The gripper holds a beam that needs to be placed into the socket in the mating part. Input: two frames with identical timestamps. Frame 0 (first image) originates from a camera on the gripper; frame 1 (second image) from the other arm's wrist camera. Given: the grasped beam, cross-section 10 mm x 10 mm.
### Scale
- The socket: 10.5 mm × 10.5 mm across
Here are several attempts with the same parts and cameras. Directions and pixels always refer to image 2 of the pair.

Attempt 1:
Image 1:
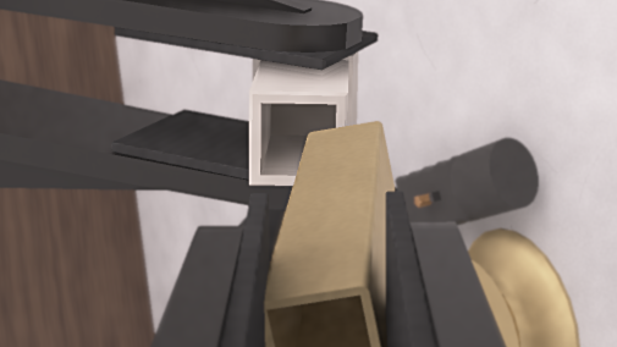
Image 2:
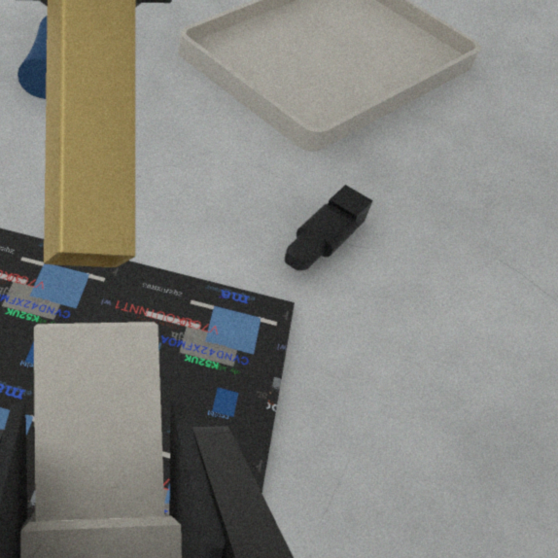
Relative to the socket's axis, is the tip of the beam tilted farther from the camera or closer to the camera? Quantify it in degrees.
3° farther

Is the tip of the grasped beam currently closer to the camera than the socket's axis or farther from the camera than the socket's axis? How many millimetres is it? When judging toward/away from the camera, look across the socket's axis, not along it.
7 mm farther

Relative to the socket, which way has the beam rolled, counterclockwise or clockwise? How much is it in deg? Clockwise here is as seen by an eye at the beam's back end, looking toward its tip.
12° counterclockwise

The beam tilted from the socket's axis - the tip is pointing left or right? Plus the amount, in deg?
2° left

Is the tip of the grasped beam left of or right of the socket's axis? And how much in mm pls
0 mm

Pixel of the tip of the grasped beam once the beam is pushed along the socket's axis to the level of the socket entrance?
[90, 338]

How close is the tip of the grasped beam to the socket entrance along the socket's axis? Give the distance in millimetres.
10 mm

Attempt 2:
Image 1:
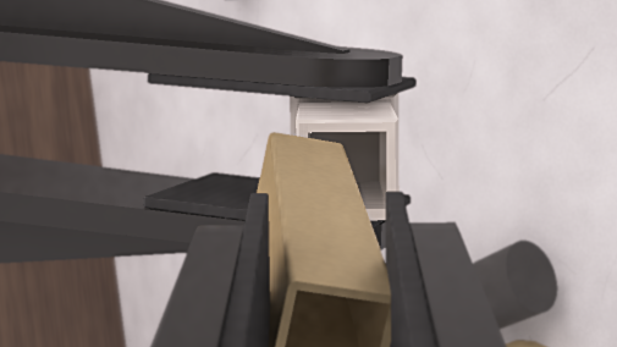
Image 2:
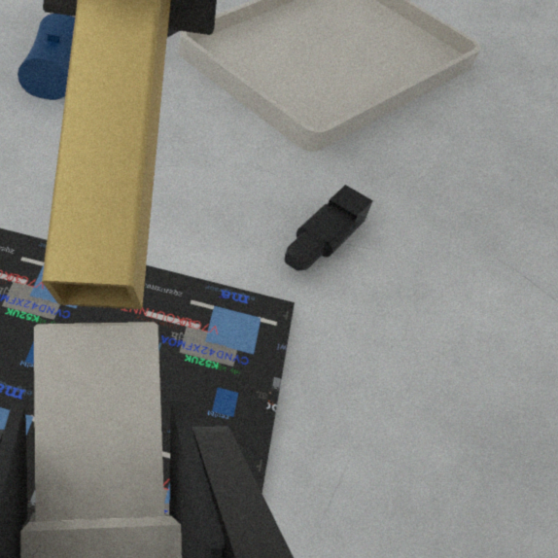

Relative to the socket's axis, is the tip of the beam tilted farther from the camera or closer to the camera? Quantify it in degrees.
5° closer

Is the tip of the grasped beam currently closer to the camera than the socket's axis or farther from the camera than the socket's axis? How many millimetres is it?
6 mm closer

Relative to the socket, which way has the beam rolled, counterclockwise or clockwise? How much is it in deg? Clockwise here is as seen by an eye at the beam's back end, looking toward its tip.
12° clockwise

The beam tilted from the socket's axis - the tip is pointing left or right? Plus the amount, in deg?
7° left

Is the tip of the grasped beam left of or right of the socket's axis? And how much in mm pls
0 mm

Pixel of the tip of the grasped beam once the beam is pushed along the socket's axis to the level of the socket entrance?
[94, 323]

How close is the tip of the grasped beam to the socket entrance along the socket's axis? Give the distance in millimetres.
3 mm

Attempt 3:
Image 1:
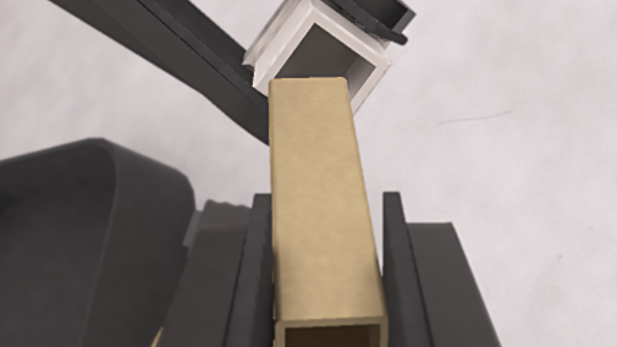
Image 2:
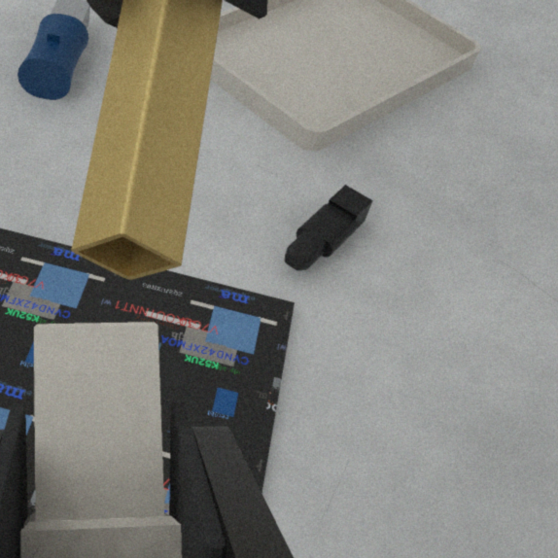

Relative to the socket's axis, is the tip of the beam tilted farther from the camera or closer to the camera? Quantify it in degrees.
11° closer

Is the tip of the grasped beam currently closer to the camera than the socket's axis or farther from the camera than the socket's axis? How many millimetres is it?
0 mm

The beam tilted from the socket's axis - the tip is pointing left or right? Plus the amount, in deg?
11° left

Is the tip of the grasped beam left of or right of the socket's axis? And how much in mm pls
4 mm right

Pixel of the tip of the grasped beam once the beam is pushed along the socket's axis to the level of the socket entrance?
[128, 330]

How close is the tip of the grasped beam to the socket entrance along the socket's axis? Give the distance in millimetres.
9 mm

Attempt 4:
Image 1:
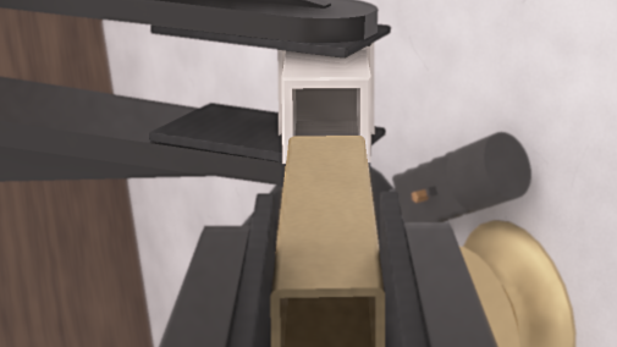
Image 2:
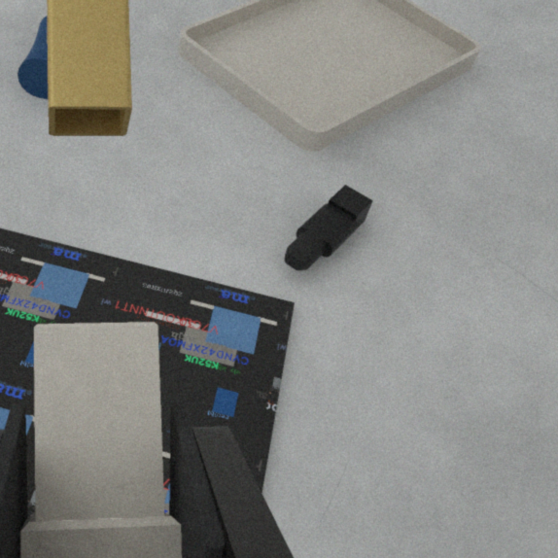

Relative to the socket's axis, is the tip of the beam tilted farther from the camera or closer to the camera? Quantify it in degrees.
0°

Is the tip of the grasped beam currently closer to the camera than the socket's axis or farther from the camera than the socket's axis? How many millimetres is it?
0 mm

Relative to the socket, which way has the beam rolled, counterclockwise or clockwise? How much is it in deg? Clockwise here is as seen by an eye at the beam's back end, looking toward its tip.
0°

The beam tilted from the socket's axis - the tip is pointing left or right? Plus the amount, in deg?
0°

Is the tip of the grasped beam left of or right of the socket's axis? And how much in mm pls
0 mm

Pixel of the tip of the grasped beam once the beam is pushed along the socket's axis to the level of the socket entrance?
[93, 330]

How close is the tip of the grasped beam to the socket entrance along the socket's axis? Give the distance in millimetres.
26 mm

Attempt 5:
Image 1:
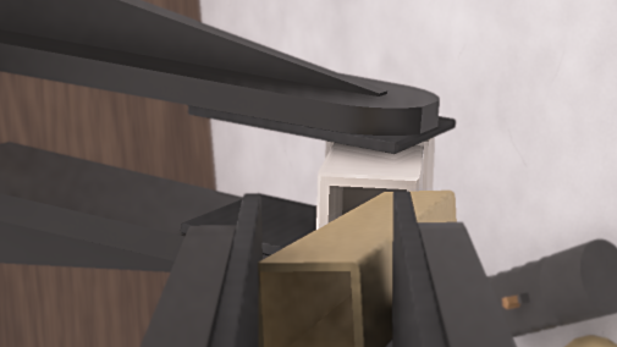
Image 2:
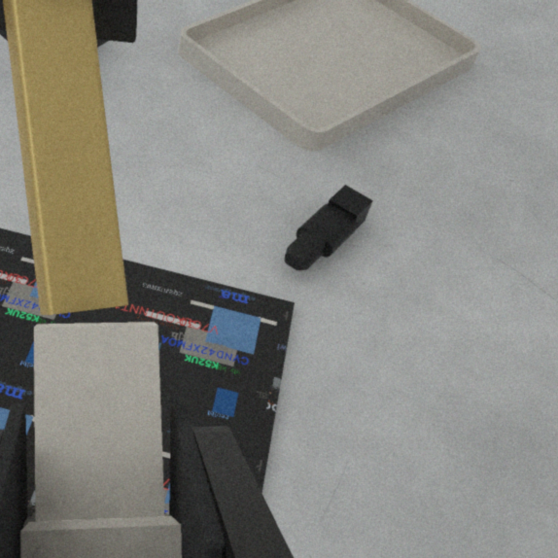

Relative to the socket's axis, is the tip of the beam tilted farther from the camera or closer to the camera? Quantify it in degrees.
10° farther

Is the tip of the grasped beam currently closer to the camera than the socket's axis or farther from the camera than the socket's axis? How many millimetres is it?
7 mm farther

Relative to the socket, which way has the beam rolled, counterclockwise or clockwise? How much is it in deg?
6° counterclockwise

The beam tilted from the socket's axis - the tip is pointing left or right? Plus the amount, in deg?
6° right

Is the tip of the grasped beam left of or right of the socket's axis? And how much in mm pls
1 mm left

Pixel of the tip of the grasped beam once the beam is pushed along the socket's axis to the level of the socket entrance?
[83, 338]

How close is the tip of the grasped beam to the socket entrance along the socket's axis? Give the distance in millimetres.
4 mm

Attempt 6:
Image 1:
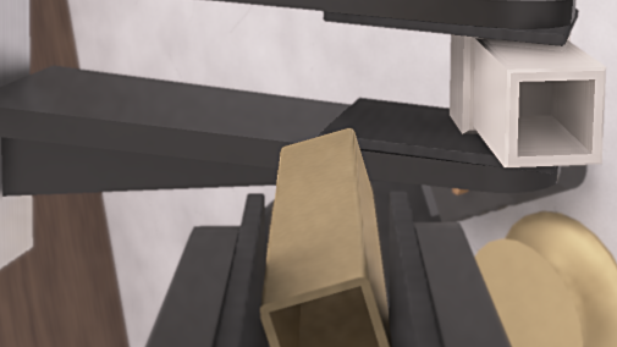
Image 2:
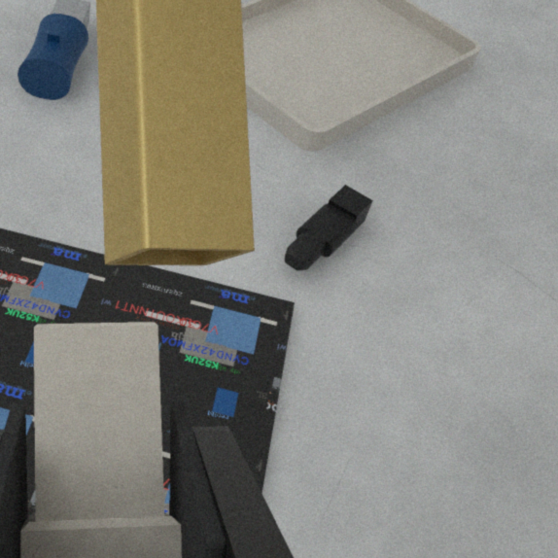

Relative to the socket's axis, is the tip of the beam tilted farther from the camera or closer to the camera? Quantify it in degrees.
5° farther

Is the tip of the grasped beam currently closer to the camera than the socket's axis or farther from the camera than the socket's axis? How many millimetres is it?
31 mm closer

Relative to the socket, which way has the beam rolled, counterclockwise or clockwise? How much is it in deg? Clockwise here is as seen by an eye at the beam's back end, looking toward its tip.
16° counterclockwise

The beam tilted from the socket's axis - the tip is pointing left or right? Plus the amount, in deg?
0°

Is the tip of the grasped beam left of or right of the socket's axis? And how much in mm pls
8 mm right

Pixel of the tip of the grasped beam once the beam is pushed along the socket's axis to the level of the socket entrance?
[178, 279]

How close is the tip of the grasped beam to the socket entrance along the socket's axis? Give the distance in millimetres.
2 mm
